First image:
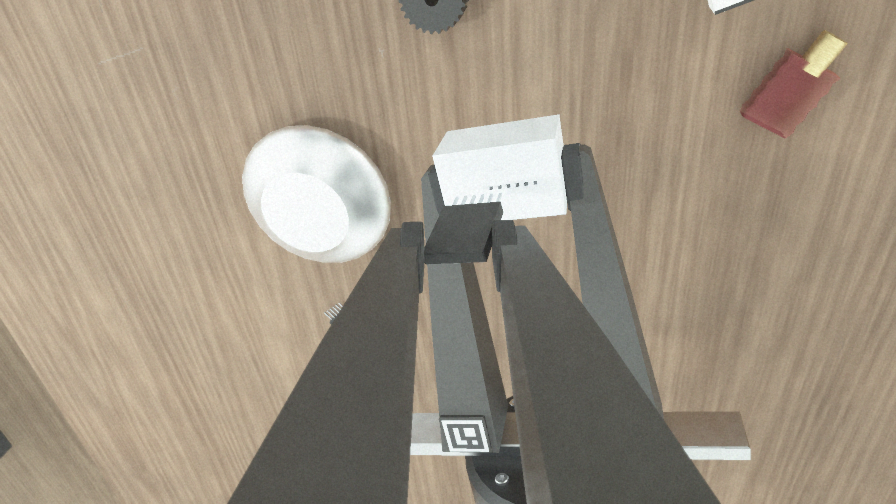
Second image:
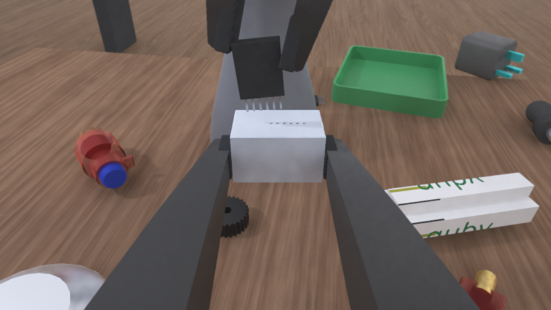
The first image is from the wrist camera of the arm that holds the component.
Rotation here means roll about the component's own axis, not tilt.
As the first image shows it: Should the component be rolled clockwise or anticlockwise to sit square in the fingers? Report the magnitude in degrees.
clockwise, 15°
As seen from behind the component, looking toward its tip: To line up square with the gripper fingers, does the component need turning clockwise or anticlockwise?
clockwise
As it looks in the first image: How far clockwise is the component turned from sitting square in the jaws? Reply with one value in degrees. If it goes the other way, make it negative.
-15
